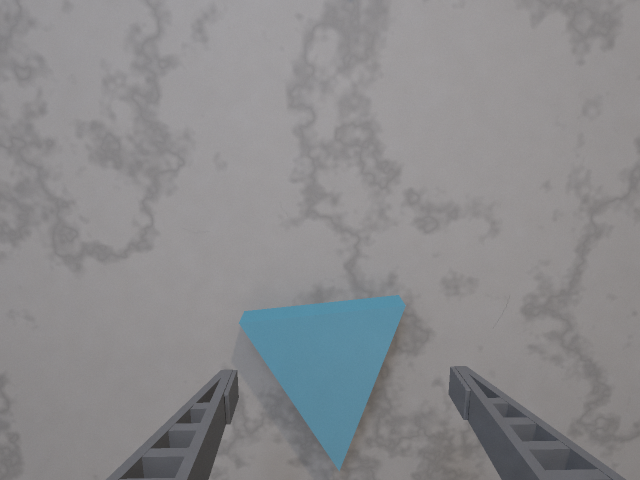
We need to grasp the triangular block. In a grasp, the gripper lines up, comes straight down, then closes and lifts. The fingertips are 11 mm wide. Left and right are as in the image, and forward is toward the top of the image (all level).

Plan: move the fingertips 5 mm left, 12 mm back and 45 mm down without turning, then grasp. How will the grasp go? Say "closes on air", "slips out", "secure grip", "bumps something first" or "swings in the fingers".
secure grip

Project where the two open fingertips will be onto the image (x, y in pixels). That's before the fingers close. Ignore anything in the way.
(247, 351) and (402, 349)

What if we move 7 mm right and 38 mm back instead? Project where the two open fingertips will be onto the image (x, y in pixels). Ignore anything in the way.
(261, 477) and (460, 473)

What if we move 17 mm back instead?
(240, 426) and (445, 422)

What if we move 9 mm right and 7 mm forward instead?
(263, 364) and (475, 360)
